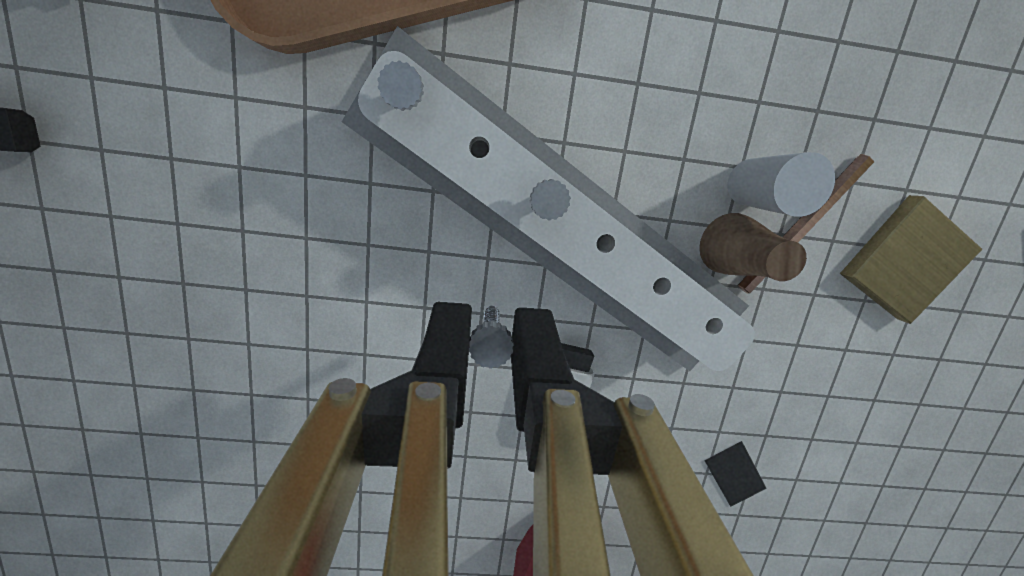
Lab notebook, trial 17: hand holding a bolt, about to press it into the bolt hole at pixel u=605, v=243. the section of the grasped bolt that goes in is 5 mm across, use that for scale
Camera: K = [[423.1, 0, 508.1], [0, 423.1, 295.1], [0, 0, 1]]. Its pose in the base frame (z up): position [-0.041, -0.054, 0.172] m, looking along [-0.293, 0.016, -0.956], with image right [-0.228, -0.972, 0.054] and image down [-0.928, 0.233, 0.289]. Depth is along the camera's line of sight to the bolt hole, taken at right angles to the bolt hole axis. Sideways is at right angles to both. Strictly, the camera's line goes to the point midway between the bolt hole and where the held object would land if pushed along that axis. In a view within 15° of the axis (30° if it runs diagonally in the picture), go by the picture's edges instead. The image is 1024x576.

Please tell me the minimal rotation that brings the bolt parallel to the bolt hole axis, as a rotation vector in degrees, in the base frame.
[1, -3, 0]
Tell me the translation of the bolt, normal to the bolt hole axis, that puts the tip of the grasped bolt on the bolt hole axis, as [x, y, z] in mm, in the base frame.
[12.4, -42.9, 0.0]
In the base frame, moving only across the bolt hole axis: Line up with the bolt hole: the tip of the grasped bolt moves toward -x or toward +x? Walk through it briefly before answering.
Move to the right ≈ 44.6 mm, along [0.30, -0.95, 0.00]
Move further from the camera ≈ 1.0 mm, along [-0.95, -0.30, 0.00]
x: 44.6 × 0.3 + 1.0 × -0.95 = 12.4 mm
Answer: +x
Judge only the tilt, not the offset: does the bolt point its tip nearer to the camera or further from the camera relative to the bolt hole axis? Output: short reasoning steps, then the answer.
If it were straight, the bolt would be seen about 19° from end-on
It's seen about 17° from end-on
Its tail end leans 19 - 17 = 2° nearer to the camera, so its tip points further from the camera
Answer: further
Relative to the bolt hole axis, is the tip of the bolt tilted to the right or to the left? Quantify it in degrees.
0°
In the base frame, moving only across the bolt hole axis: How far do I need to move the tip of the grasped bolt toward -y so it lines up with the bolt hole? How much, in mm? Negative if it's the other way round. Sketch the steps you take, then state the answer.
Move to the right ≈ 44.6 mm, along [0.30, -0.95, 0.00]
Move further from the camera ≈ 1.0 mm, along [-0.95, -0.30, 0.00]
y: 44.6 × -0.95 + 1.0 × -0.3 = -42.7 mm
Answer: 42.7
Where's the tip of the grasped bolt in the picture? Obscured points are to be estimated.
(492, 312)
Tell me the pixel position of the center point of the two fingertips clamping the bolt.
(491, 329)
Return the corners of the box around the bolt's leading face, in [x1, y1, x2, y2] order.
[484, 305, 499, 319]
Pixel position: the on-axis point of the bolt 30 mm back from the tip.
(491, 344)
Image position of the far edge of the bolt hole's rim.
(610, 251)
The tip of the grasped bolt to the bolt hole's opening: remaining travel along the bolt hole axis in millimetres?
5.9 mm
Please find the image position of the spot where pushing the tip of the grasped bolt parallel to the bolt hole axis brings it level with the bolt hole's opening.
(491, 306)
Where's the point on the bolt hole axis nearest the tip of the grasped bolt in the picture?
(610, 246)
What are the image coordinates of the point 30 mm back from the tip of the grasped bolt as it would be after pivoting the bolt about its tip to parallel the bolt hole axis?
(493, 348)
